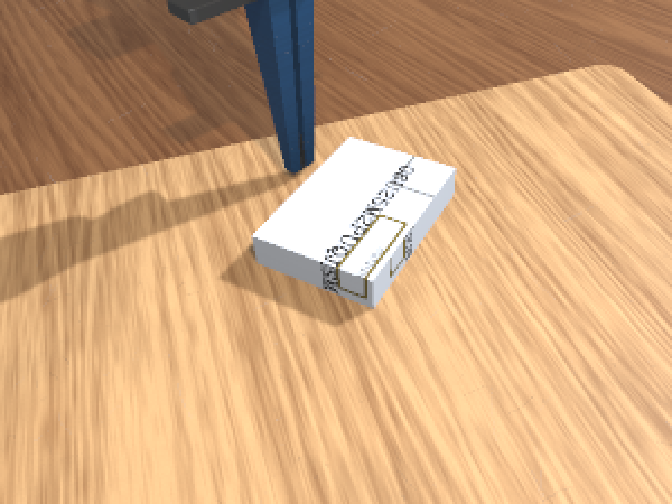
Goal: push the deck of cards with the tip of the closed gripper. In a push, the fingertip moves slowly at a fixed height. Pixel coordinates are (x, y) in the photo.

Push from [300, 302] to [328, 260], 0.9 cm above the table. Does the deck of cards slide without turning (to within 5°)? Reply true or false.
true
